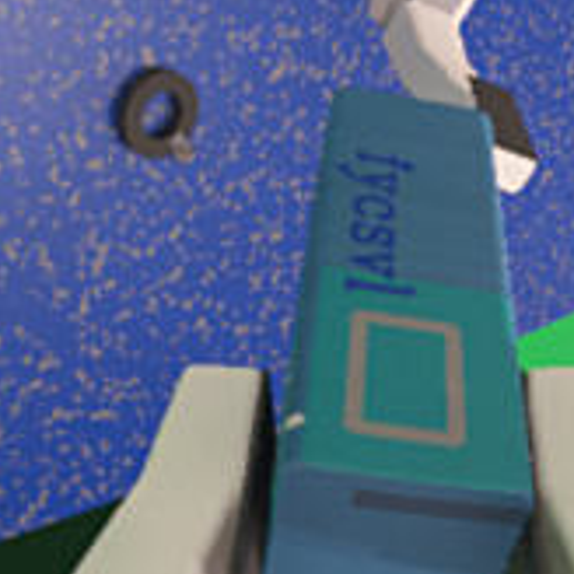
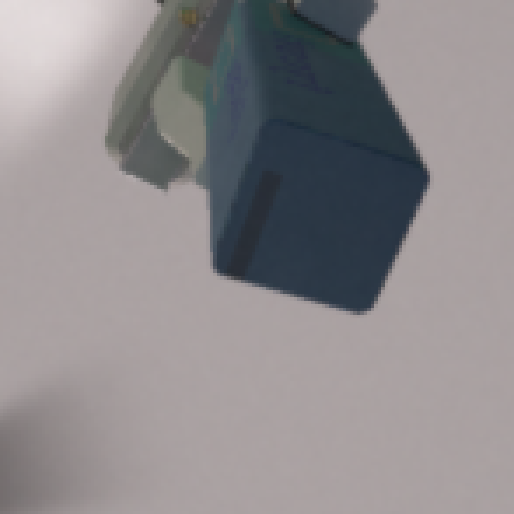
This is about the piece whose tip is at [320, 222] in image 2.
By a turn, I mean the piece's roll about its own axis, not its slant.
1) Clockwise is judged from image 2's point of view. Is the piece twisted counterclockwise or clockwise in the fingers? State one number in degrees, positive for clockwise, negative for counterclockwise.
-11.3
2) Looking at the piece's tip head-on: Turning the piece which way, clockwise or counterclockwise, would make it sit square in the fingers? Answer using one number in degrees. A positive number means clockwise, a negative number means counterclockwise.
11.3
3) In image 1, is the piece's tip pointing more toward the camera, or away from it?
away
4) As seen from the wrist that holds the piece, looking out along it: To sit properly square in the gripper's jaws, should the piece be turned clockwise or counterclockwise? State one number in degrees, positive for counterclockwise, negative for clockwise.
11.3
